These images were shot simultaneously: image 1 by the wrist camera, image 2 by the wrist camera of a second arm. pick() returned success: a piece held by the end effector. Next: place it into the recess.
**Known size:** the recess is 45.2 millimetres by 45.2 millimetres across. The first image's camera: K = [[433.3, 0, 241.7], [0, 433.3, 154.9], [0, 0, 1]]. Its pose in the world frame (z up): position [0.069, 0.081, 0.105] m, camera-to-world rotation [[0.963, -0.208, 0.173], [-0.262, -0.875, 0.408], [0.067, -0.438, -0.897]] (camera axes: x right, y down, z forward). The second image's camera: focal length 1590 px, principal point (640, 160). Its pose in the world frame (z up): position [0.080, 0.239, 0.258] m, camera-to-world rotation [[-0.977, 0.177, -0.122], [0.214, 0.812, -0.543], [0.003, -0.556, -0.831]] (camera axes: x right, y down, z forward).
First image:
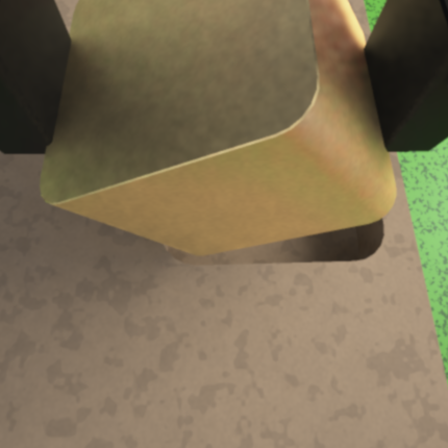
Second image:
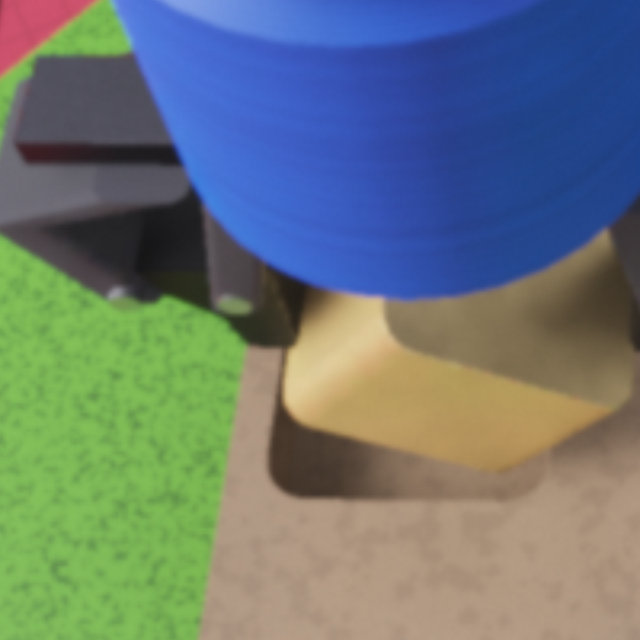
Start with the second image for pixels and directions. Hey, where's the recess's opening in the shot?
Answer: (417, 370)
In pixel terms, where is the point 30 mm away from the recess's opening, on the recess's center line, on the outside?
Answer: (394, 280)
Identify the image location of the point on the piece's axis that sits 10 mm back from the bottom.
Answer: (446, 306)
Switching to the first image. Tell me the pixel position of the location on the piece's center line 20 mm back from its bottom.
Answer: (212, 82)
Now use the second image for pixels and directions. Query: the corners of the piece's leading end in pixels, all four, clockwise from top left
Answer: (314, 180), (533, 253), (519, 479), (278, 418)
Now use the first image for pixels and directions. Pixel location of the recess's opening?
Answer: (269, 157)
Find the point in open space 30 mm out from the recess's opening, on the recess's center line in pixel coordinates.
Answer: (293, 73)
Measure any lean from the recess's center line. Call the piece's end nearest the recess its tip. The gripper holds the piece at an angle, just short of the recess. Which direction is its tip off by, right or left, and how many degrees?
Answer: Right, 33 degrees
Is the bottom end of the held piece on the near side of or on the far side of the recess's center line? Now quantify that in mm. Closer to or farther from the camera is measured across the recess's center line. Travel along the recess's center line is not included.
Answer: Near side, 2 mm
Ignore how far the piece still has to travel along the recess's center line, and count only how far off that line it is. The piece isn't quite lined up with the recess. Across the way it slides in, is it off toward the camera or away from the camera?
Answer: toward
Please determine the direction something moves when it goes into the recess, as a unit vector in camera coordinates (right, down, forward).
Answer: [-0.07, 0.44, 0.90]
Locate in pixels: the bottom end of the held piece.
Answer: (271, 136)
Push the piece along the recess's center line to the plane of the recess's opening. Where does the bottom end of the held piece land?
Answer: (264, 163)
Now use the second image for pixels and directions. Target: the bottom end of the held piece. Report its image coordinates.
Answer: (416, 329)
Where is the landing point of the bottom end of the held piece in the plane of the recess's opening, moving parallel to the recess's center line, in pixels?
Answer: (424, 363)
